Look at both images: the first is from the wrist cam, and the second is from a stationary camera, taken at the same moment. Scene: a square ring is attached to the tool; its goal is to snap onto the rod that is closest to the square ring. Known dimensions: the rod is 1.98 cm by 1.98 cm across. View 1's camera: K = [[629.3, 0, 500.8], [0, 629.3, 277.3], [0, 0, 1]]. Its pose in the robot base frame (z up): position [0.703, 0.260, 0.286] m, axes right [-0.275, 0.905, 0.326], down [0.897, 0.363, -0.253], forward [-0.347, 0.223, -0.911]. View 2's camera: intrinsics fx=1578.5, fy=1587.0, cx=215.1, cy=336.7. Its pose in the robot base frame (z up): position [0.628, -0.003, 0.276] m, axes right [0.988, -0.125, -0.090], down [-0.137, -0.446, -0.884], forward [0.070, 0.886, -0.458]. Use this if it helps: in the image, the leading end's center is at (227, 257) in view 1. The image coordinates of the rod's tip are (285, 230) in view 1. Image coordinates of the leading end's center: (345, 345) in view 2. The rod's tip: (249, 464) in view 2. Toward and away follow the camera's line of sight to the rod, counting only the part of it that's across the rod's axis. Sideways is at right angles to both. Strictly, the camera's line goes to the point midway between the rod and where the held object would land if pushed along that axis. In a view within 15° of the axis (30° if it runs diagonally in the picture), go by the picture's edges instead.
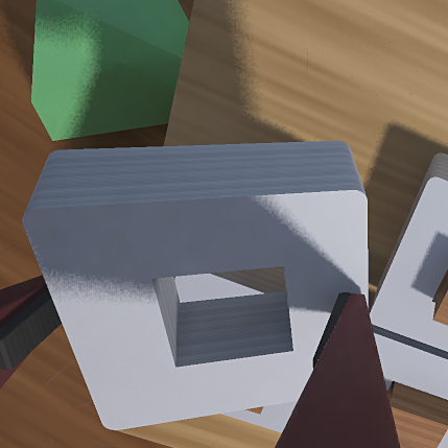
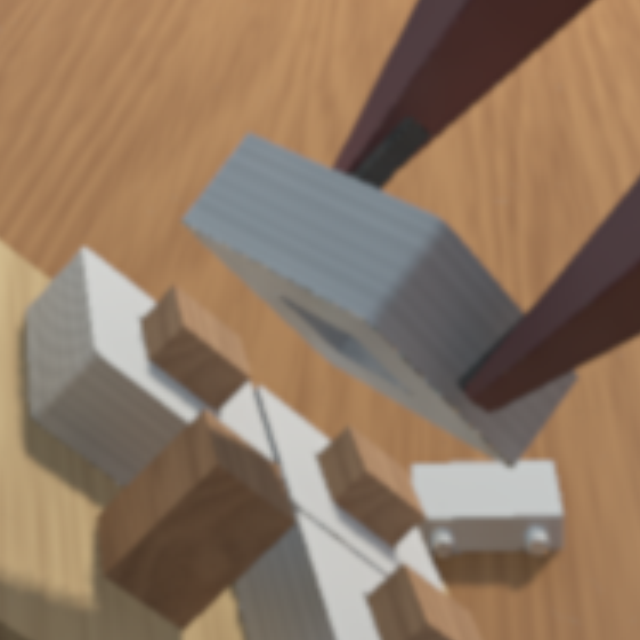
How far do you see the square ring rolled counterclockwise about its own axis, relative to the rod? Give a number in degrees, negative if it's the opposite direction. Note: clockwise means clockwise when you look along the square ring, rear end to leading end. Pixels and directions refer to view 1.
+19

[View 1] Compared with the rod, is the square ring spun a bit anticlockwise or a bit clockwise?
anticlockwise

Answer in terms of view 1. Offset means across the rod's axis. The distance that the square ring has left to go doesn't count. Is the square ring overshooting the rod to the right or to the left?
left

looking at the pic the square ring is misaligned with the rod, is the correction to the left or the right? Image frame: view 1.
to the right

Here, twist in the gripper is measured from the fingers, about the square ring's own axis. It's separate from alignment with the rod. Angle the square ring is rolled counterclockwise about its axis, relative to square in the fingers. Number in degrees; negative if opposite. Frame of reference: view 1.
-2

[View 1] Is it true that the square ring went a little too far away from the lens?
No

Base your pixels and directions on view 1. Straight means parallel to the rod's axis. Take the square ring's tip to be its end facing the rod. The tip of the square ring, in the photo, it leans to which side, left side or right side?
left

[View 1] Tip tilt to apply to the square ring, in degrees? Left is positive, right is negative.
-20°
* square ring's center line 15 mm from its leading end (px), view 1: (228, 302)
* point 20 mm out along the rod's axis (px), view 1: (260, 268)
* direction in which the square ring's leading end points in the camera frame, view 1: [-0.33, -0.61, 0.72]
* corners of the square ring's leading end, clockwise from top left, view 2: (175, 218), (368, 323), (517, 473), (327, 361)
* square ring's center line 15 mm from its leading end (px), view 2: (396, 276)
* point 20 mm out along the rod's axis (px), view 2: (326, 389)
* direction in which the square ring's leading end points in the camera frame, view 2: [-0.60, 0.80, -0.08]
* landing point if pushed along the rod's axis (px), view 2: (228, 460)
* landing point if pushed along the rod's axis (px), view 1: (270, 200)

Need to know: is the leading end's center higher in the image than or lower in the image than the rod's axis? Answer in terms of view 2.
higher

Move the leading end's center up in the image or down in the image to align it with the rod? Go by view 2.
down
